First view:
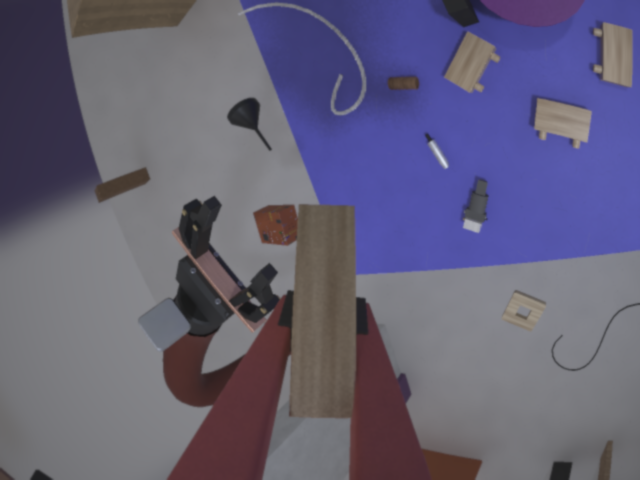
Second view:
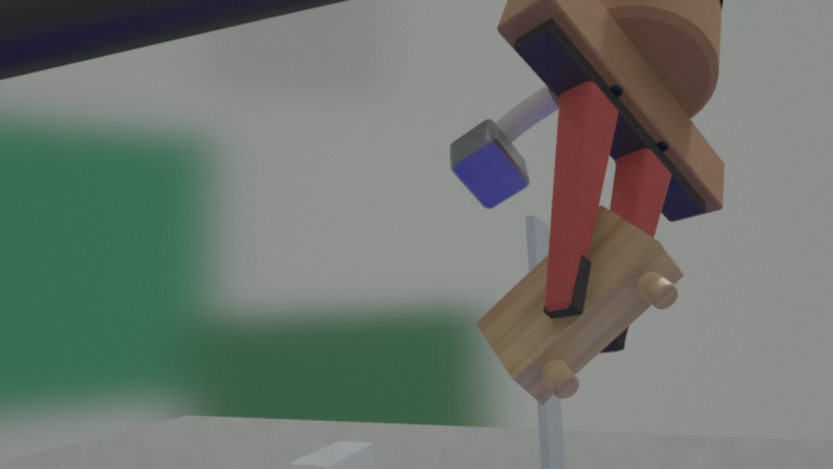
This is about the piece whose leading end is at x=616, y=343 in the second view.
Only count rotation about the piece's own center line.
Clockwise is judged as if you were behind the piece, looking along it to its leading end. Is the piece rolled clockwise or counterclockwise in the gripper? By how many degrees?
counterclockwise, 5 degrees
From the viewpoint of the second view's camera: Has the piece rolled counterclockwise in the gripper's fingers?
no
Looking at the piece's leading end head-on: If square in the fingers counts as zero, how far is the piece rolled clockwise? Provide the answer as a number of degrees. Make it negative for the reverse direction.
5
